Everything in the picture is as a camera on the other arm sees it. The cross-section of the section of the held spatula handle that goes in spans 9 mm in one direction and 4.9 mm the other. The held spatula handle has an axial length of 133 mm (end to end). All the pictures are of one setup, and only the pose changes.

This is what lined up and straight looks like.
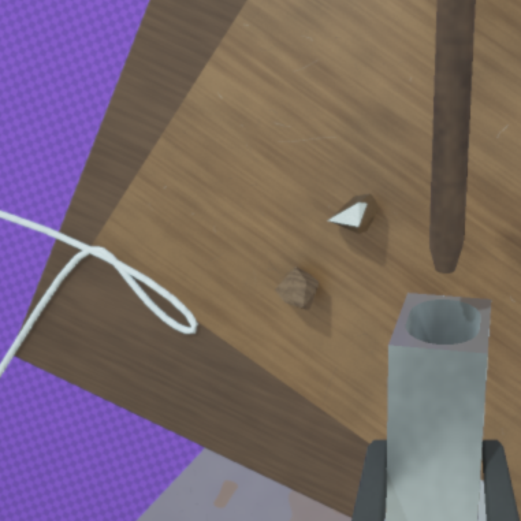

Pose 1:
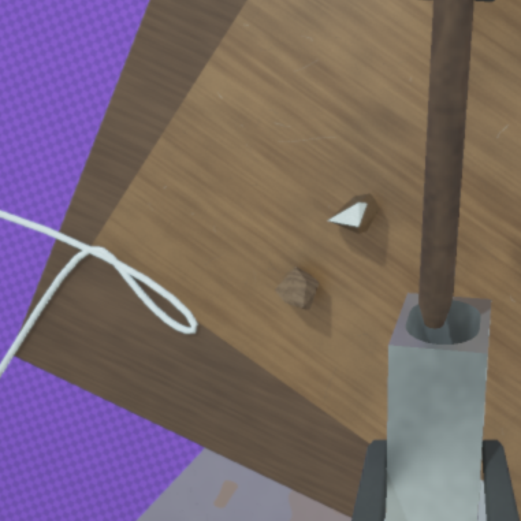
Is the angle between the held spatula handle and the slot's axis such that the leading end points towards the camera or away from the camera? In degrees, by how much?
away, 4°

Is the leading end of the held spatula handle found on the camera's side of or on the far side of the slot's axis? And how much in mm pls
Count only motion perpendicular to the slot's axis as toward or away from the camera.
camera's side, 1.4 mm

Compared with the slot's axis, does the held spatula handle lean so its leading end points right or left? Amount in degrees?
left, 1°

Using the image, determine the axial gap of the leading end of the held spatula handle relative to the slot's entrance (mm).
0.8 mm

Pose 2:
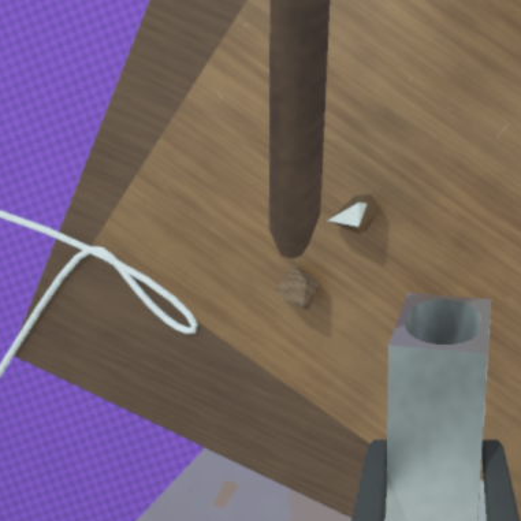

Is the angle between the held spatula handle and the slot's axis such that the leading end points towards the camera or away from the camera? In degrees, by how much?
away, 12°

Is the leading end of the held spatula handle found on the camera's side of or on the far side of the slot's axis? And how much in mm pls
camera's side, 12.2 mm

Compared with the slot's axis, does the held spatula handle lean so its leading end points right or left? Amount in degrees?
left, 4°

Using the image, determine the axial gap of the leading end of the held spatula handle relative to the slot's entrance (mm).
16.7 mm

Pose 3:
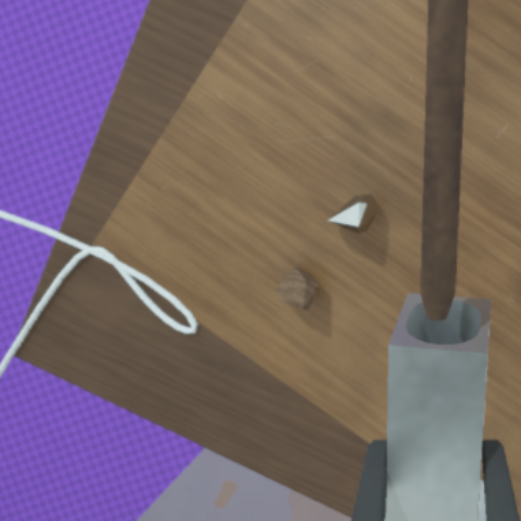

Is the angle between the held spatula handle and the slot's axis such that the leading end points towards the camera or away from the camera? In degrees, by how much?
0°

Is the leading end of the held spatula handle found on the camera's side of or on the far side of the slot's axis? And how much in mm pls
camera's side, 5.8 mm

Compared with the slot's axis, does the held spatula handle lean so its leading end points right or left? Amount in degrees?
0°

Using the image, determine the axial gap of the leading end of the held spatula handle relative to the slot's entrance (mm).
4.2 mm

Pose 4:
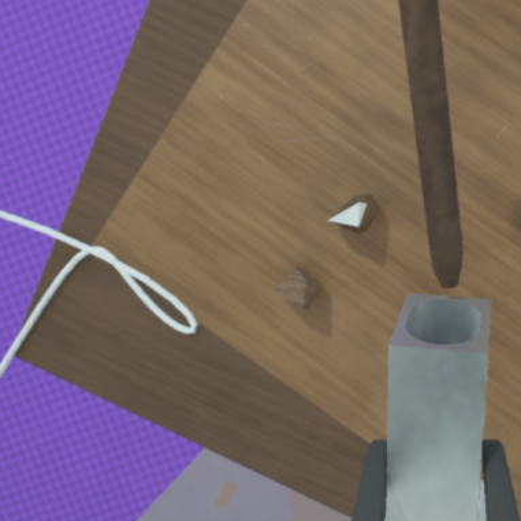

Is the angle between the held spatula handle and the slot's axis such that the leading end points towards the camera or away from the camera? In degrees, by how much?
away, 9°

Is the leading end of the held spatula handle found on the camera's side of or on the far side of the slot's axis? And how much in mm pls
far side, 8.8 mm

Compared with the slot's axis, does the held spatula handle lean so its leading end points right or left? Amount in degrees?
right, 8°

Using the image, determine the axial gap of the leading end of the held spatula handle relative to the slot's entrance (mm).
3.1 mm

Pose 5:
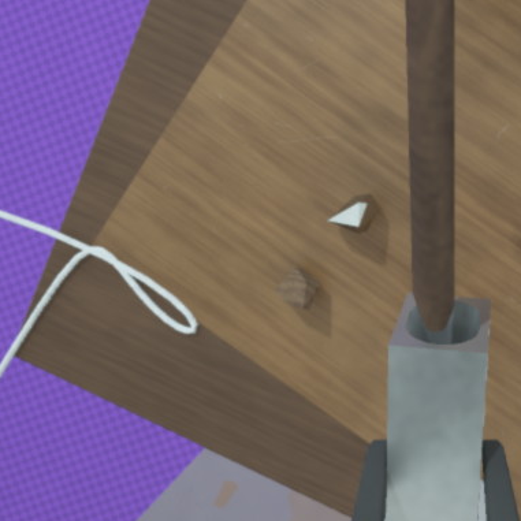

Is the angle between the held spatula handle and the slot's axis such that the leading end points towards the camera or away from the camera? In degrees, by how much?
away, 4°

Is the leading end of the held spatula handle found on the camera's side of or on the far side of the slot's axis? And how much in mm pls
camera's side, 5.0 mm

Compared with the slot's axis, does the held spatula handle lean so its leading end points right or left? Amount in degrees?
right, 2°

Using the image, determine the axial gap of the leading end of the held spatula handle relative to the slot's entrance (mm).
2.2 mm

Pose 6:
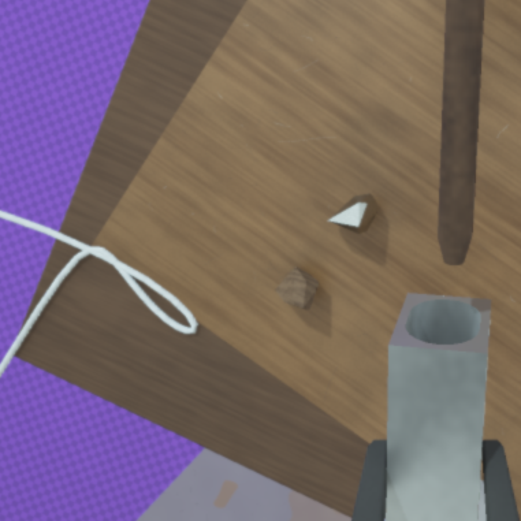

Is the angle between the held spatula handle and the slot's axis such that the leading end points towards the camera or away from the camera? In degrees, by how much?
0°

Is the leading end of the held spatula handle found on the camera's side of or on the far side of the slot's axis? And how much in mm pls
camera's side, 1.0 mm

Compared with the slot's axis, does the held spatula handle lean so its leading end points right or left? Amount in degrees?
0°

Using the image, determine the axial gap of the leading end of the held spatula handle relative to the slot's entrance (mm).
10.7 mm

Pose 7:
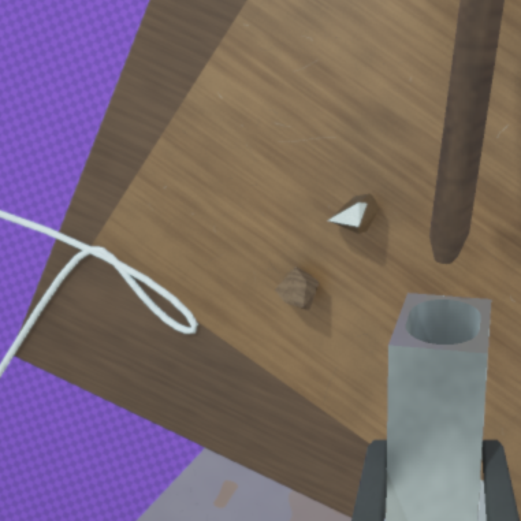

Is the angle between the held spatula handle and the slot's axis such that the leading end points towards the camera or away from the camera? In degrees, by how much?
away, 2°

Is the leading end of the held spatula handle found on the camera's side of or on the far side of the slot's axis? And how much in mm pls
far side, 5.2 mm

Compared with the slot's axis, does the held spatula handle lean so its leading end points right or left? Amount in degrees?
left, 5°

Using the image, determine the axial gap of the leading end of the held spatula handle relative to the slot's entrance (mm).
8.5 mm
